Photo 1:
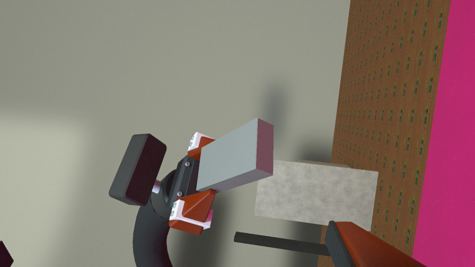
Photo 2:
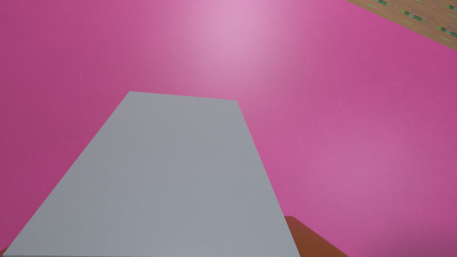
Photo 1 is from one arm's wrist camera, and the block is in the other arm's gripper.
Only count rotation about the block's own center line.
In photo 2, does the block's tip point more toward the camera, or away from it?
Away
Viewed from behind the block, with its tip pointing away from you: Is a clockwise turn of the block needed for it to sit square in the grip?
No
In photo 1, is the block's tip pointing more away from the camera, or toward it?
Toward
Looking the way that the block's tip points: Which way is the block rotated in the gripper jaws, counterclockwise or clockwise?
Clockwise
